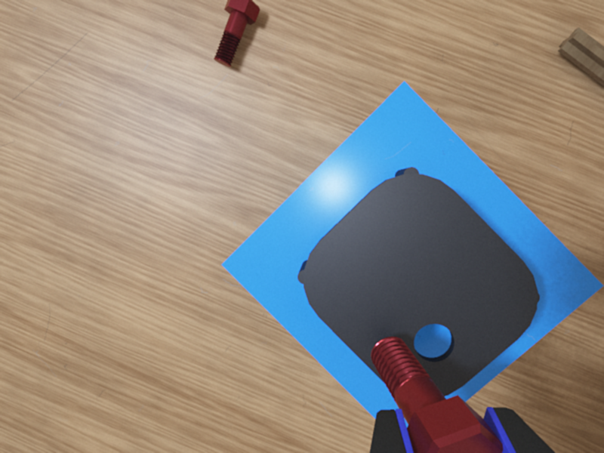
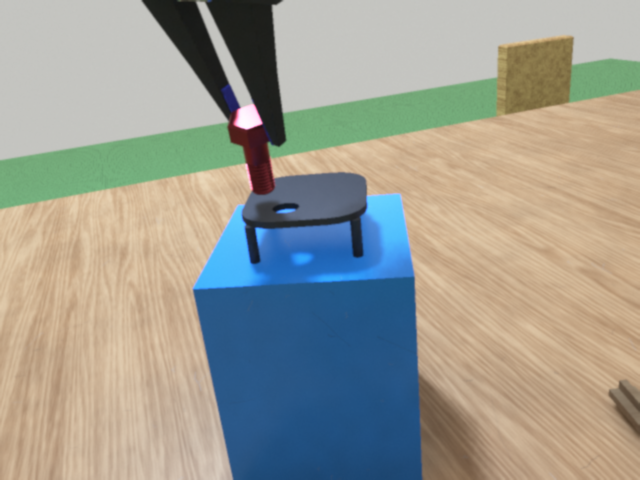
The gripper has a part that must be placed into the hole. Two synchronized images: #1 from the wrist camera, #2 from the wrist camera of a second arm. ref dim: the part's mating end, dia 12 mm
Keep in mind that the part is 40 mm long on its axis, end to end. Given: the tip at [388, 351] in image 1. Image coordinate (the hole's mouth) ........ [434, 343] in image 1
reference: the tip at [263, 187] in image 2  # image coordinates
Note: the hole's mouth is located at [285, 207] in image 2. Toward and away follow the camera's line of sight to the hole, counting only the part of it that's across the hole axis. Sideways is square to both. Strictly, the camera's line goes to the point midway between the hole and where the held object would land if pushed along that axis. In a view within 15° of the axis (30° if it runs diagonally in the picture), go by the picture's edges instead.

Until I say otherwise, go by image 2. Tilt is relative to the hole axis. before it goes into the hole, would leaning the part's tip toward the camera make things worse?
no
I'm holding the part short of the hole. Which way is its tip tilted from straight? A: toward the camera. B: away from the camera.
B
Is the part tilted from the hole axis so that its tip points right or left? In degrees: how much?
right, 2 degrees
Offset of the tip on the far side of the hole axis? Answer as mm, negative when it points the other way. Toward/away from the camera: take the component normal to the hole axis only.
13
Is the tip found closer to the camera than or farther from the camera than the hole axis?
farther
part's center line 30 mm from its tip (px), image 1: [438, 429]
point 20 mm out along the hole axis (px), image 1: [452, 371]
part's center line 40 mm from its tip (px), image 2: [249, 117]
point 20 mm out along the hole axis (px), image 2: [280, 166]
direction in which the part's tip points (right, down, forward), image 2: [0.08, 0.71, 0.70]
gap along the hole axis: 7 mm
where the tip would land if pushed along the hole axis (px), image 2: [265, 201]
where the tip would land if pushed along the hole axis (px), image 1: [385, 343]
